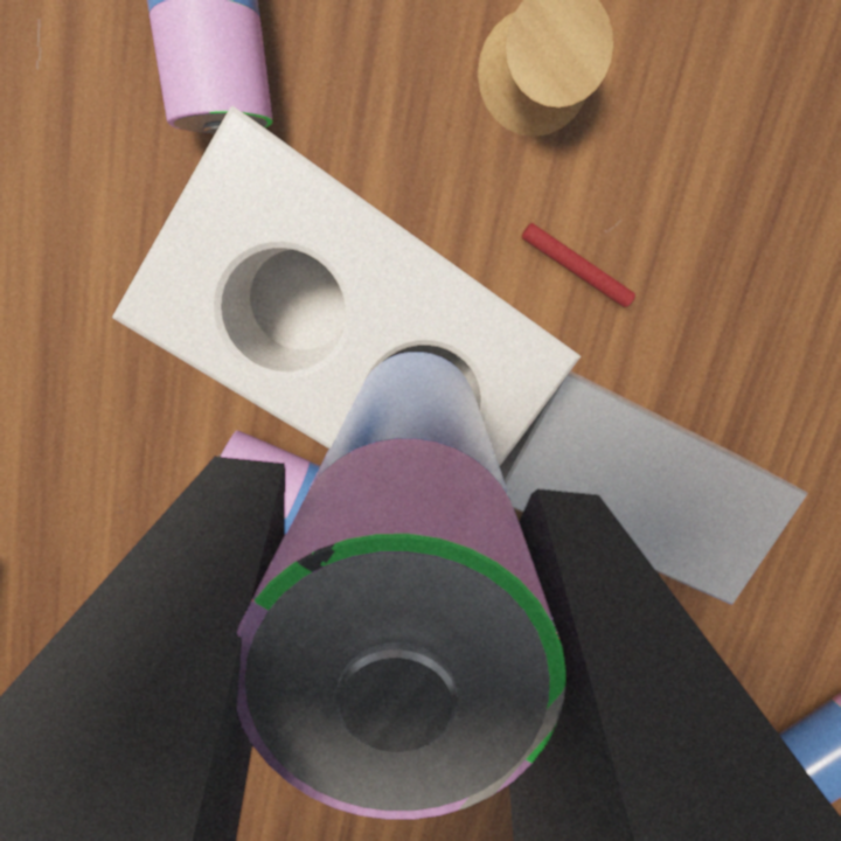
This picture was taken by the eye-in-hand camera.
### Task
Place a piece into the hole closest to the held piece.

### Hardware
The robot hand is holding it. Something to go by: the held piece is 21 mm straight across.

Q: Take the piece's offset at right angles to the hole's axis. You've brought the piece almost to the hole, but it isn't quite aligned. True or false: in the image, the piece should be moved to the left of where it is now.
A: False
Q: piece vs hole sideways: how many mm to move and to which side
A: 2 mm, right
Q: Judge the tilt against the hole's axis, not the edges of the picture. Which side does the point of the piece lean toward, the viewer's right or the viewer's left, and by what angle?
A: The viewer's right, 5°
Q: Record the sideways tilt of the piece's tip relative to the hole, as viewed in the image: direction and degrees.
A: Right, 5°
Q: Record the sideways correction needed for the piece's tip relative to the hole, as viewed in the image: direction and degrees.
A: Left, 5°
